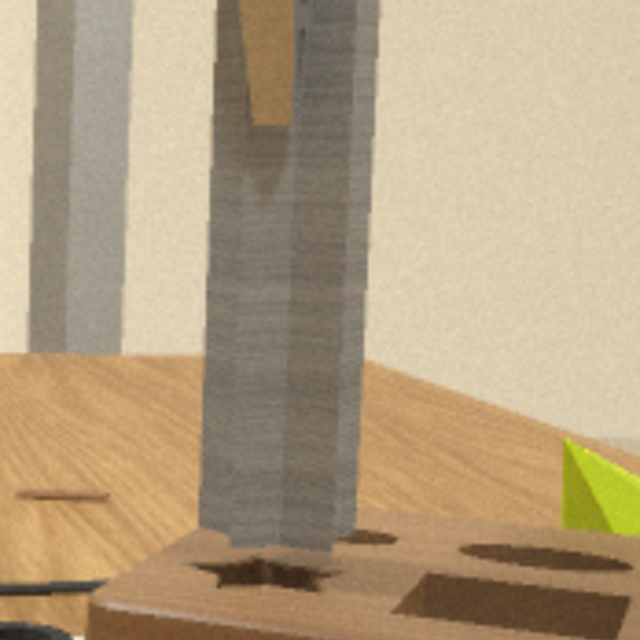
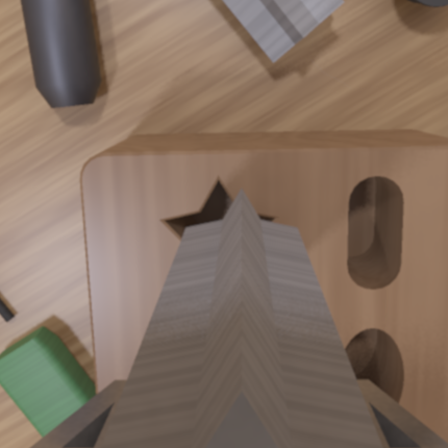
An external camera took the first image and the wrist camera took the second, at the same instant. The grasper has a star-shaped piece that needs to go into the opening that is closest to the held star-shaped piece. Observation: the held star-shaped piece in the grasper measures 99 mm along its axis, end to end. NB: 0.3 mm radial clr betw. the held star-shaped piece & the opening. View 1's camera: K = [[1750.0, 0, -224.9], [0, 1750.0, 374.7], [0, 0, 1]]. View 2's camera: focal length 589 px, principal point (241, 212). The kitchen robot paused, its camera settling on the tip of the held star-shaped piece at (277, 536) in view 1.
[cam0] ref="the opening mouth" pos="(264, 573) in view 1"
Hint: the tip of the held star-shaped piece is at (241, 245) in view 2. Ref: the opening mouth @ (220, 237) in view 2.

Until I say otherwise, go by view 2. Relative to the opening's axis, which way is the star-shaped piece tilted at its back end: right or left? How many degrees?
1° left

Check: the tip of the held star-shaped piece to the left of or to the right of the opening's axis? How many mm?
5.6 mm right

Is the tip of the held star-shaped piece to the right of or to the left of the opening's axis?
right

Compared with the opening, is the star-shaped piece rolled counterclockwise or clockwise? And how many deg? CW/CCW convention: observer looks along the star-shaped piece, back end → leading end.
1° clockwise

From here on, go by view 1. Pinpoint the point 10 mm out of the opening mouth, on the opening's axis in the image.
(267, 519)

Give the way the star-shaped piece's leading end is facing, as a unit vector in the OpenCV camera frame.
[0.00, 0.99, 0.14]

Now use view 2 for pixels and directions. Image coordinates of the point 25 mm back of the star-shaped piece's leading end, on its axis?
(241, 276)

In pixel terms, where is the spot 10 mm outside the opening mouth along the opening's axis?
(219, 247)

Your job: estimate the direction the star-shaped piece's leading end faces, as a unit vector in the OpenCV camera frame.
[0.00, -0.21, 0.98]

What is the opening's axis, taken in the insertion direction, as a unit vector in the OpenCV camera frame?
[-0.02, -0.21, 0.98]

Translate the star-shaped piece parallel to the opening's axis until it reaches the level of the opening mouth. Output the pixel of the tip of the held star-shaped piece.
(241, 239)

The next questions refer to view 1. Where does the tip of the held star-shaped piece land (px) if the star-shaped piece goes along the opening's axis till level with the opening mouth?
(275, 567)
